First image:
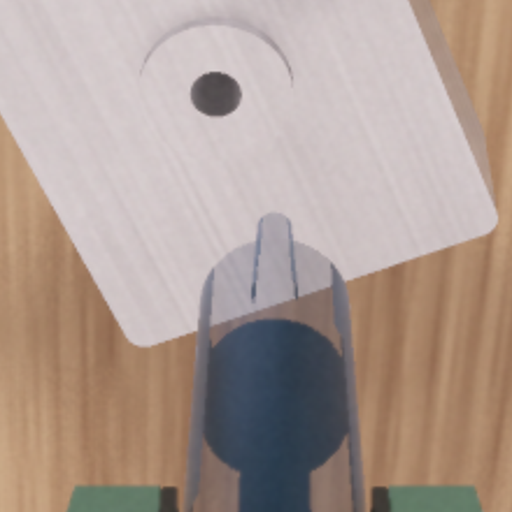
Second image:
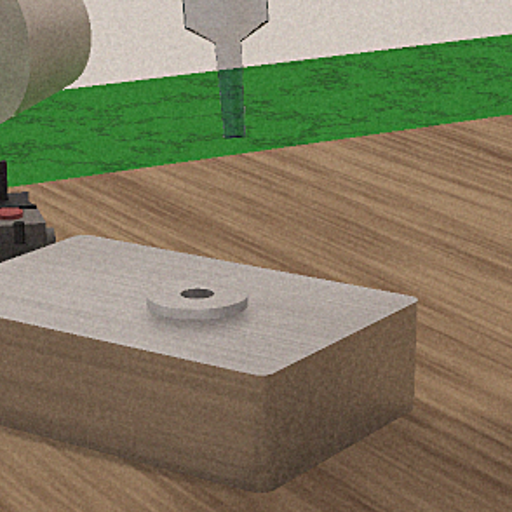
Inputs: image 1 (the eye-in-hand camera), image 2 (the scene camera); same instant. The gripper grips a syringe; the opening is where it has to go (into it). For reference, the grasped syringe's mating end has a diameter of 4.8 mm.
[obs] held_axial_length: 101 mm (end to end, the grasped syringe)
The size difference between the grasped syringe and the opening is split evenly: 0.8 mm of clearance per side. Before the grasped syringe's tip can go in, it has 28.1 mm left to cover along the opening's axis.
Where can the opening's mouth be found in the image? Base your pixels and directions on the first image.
x=215, y=94
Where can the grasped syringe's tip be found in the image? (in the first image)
x=274, y=228
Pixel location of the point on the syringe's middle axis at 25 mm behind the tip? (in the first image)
x=274, y=332
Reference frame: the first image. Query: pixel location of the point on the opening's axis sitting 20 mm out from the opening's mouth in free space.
x=209, y=179
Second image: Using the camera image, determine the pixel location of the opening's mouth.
x=197, y=293
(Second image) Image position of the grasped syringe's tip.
x=234, y=136
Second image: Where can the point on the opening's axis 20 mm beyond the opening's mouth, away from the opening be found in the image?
x=195, y=185
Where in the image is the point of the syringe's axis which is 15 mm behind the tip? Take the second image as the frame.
x=228, y=50
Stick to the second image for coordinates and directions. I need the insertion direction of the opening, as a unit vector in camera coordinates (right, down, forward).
[0.02, 0.91, 0.42]
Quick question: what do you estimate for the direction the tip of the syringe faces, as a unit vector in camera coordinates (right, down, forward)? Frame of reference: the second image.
[0.08, 0.95, 0.29]
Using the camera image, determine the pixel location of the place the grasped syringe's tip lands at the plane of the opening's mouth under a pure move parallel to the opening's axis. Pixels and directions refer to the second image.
x=235, y=288
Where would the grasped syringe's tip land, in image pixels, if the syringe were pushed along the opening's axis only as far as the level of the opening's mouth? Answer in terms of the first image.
x=277, y=104
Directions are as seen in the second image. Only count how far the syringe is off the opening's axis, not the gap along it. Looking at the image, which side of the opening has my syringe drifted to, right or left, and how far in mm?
Right, 7.0 mm
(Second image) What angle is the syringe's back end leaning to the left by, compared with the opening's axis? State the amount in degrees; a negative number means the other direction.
4
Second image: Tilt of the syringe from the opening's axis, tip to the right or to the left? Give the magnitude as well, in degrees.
4 deg right
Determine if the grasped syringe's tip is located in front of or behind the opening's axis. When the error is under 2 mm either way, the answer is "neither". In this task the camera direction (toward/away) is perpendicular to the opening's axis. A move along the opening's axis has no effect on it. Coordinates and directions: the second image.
behind
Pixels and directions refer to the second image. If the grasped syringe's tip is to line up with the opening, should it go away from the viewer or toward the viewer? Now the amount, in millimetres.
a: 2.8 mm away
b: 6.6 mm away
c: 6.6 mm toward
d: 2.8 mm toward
d
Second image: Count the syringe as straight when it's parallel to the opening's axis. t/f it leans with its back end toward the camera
false
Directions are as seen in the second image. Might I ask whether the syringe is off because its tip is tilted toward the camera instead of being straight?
Yes
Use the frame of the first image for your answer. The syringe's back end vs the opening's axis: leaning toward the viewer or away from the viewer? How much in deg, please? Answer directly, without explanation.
9 deg toward
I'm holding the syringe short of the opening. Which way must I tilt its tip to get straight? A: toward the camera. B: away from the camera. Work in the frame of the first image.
A
